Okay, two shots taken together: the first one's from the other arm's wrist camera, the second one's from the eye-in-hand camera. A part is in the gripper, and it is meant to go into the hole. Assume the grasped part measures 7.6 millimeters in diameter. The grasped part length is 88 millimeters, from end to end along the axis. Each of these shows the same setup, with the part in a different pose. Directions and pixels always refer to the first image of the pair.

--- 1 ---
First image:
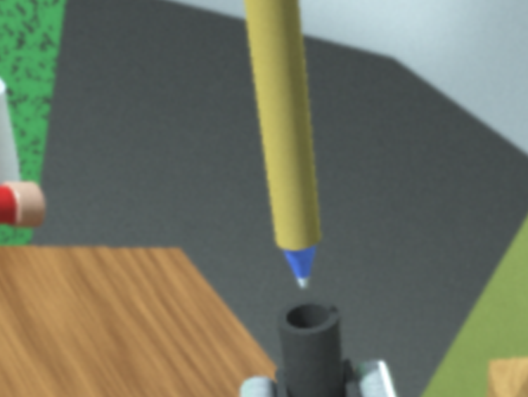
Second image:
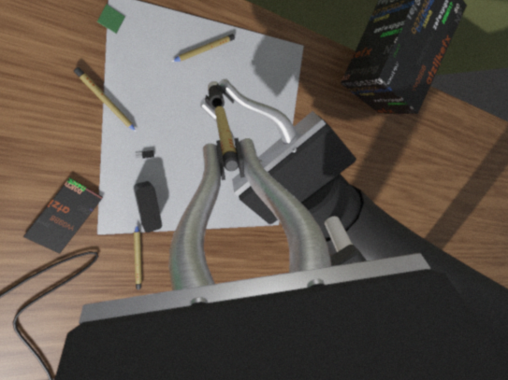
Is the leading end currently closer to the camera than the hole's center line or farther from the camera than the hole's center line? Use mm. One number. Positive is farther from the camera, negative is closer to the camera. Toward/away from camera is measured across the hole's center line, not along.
-1.4

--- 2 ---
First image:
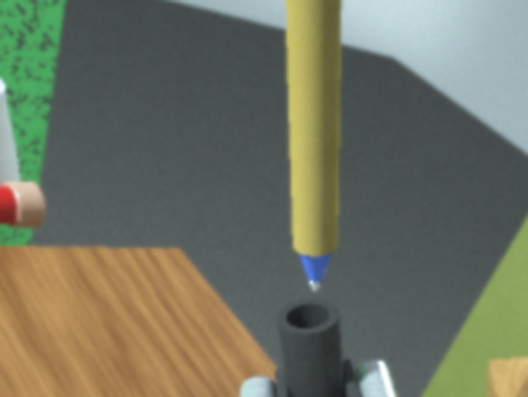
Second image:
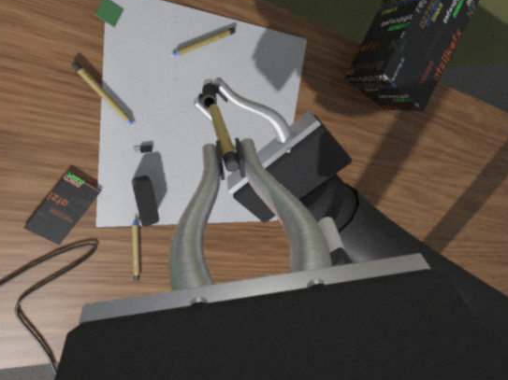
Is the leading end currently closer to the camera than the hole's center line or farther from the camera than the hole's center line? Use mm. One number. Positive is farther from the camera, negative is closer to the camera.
-1.3

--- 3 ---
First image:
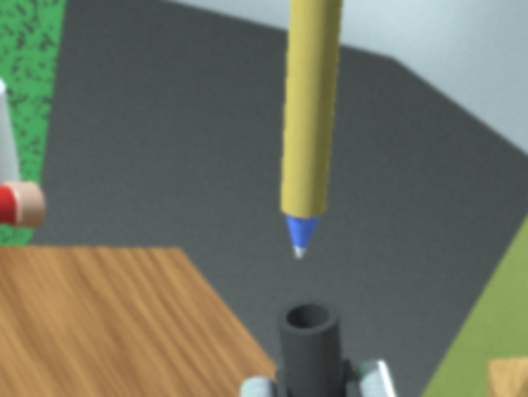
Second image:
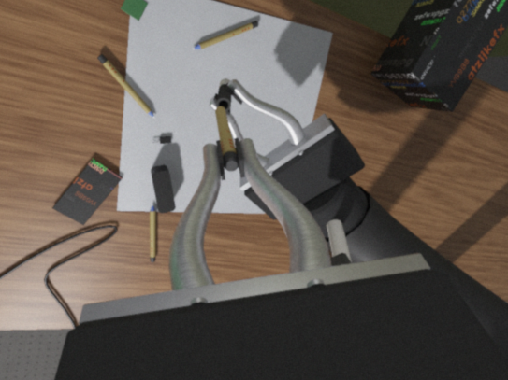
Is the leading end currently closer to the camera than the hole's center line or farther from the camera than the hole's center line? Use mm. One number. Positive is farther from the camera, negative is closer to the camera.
3.7

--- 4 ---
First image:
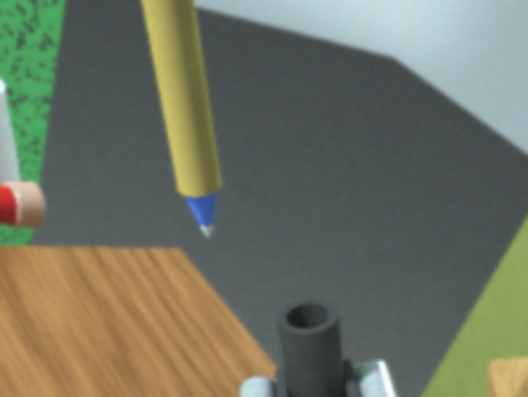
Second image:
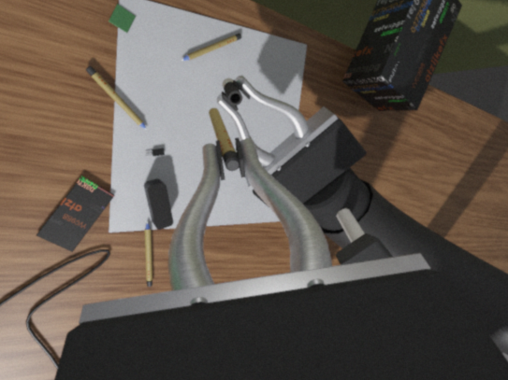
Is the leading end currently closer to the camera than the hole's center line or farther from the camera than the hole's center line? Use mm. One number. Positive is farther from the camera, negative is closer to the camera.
11.2

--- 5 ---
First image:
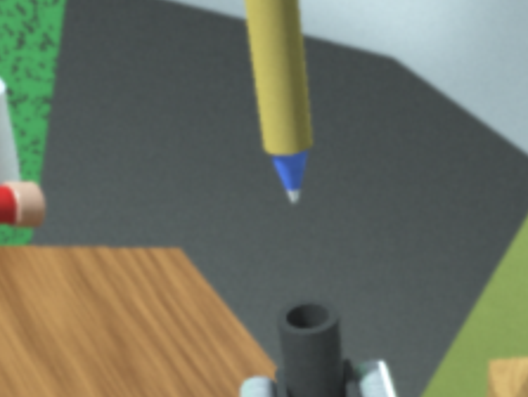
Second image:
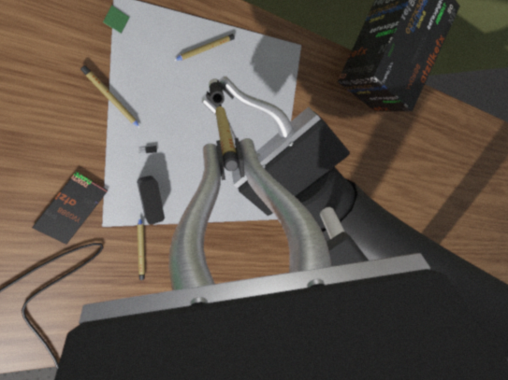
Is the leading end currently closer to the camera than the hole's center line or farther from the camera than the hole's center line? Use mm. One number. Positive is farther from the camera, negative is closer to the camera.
0.0
